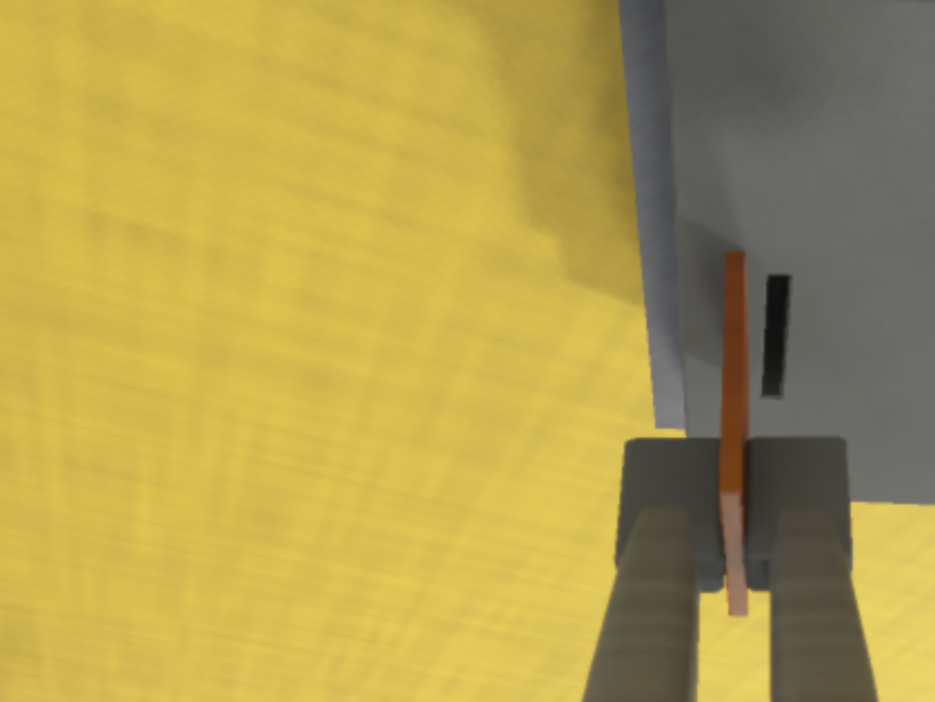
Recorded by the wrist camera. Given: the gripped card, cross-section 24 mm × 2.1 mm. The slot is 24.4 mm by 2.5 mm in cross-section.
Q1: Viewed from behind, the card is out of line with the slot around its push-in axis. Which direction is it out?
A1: Counterclockwise

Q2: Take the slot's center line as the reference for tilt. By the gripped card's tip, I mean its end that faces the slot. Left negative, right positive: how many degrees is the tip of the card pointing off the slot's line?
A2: -2°

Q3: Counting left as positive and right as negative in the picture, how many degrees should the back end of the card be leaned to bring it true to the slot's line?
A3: 2°

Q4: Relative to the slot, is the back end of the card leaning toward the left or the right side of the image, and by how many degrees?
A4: Toward the right side, 2 degrees

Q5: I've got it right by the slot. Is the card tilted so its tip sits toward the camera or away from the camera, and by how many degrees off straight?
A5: Tip away from the camera, 4°

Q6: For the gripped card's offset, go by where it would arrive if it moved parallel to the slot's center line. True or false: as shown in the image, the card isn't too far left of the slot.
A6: False

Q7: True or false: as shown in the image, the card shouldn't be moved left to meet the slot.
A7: True

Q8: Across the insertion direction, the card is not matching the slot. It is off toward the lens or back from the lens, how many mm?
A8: Toward the lens, 4.6 mm.

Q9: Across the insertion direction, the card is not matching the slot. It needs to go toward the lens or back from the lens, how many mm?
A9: Back from the lens, 4.6 mm.
